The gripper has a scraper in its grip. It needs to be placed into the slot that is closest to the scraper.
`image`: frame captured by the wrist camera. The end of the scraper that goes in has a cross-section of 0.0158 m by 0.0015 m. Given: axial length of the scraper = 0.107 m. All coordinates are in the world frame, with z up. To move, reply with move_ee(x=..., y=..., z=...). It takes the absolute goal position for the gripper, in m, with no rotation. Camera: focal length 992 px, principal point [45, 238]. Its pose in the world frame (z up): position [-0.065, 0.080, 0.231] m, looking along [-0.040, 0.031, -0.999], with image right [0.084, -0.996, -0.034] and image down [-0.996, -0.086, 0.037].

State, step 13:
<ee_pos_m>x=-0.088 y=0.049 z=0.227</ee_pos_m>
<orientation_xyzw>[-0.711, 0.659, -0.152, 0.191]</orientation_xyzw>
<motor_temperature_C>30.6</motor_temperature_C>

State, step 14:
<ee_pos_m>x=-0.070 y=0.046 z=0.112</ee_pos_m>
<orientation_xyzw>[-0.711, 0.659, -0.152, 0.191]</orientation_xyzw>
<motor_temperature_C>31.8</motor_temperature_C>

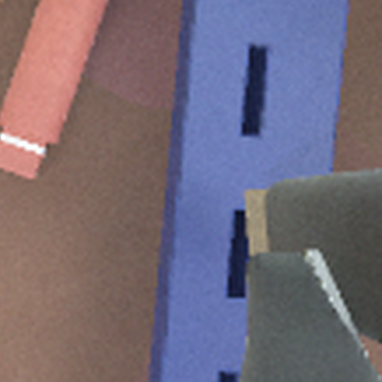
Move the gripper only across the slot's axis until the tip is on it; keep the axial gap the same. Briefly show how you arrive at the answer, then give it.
Now at x=-0.070 y=0.046 z=0.112
Move by x=-0.005 y=0.000 z=0.000
x: -0.070 - 0.005 = -0.075
y: 0.046 + 0.000 = 0.046
z: 0.112 + 0.000 = 0.112
So: move_ee(x=-0.075, y=0.046, z=0.112)
